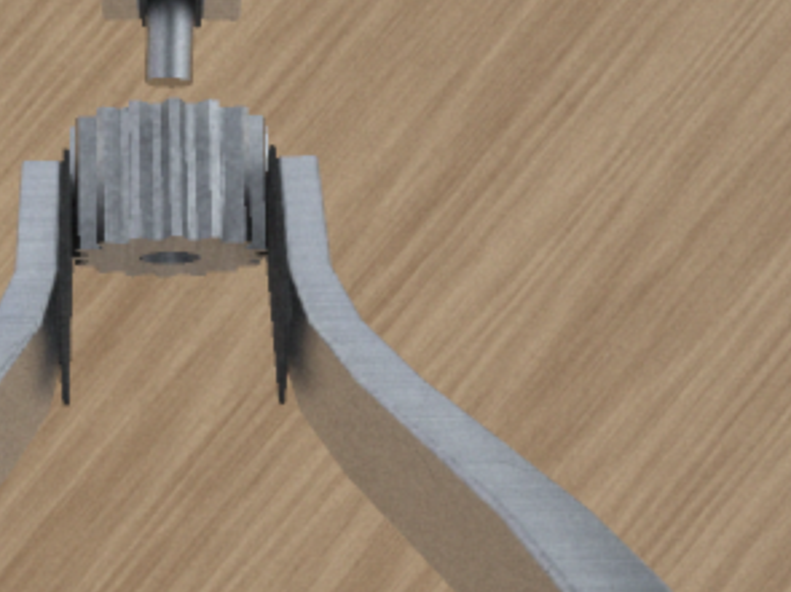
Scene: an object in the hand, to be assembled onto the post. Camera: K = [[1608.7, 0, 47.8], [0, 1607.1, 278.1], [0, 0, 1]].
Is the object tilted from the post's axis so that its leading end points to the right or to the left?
Left

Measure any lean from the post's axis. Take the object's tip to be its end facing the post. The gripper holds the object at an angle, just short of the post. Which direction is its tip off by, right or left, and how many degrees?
Left, 3 degrees

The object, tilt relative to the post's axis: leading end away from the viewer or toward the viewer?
Away

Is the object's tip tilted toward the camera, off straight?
No.

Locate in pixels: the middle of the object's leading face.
(167, 127)

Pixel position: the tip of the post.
(168, 82)

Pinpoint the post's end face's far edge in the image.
(168, 87)

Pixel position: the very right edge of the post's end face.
(192, 83)

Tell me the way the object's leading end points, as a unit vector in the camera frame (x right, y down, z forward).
[0.00, -0.98, 0.20]

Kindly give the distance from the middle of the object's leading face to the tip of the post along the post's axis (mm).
5.7 mm

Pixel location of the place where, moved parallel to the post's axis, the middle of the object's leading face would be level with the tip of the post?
(169, 76)

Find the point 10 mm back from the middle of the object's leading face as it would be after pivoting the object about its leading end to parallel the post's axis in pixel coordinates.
(164, 218)

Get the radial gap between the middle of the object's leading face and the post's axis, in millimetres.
3.3 mm
